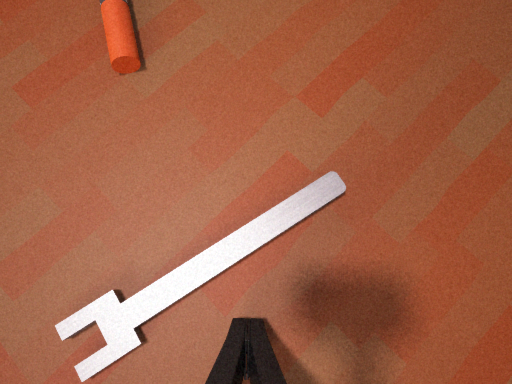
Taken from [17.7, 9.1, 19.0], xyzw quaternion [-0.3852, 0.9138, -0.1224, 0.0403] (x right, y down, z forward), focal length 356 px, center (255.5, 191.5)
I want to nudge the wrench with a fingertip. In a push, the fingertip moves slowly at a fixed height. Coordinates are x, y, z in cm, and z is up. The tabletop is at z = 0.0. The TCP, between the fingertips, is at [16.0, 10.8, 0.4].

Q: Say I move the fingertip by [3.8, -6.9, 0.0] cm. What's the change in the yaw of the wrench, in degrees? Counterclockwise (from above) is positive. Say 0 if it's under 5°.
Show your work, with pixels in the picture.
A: The push goes from [247, 336] to [290, 187].
In the picture, it goes mostly up.
The center of mass is at [202, 268].
The push's line passes right of the center of mass.
Pushing up, right of the center of mass, turns it counterclockwise.
Answer: 15

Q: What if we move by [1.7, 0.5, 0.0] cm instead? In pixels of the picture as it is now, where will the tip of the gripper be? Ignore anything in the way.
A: [214, 317]

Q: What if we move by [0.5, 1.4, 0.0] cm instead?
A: [218, 350]

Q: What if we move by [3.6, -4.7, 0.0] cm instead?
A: [263, 218]

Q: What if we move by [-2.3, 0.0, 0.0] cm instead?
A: [280, 373]

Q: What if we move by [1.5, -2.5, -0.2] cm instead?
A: [261, 276]

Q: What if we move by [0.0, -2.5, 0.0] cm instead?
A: [283, 298]
